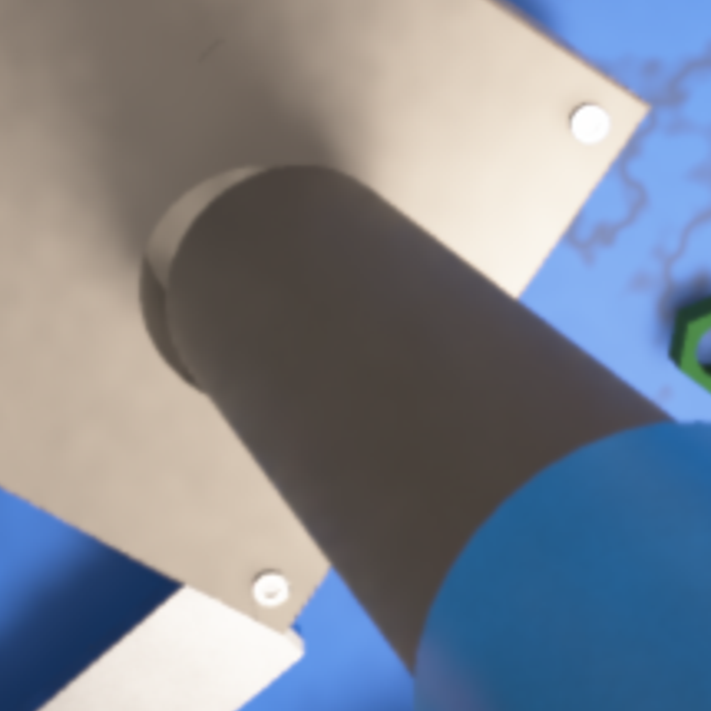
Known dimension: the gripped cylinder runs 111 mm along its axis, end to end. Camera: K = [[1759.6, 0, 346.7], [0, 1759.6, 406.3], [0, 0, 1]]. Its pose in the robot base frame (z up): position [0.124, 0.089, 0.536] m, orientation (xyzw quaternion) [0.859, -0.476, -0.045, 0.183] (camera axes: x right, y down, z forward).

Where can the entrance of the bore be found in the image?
[266, 290]

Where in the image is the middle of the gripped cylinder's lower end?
[286, 285]

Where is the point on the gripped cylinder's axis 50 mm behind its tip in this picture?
[459, 462]

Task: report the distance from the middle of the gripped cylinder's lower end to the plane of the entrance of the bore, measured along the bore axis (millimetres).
9 mm

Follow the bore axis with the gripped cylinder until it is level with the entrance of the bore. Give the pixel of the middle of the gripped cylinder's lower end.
[281, 263]

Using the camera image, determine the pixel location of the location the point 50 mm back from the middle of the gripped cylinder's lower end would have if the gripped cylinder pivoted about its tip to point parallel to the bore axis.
[323, 456]

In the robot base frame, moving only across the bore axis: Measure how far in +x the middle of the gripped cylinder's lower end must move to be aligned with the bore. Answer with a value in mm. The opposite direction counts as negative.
-4

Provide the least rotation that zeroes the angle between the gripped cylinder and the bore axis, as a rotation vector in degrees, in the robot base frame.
[-13, -6, 0]

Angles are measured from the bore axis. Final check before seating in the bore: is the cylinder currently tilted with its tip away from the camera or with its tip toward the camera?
It is tilted with its tip 4° toward the camera.

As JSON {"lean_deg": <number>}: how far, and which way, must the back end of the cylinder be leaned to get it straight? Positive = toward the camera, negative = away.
{"lean_deg": 4}

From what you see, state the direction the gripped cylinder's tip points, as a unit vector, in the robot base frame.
[-0.10, 0.22, -0.97]

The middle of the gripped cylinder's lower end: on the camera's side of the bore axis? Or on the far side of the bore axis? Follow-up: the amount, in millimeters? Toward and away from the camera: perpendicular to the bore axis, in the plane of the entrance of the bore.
Camera's side, 3 mm

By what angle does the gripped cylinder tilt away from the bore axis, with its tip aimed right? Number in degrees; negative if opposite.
-13

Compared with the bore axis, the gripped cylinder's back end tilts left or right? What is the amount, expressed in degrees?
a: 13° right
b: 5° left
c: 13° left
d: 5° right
a
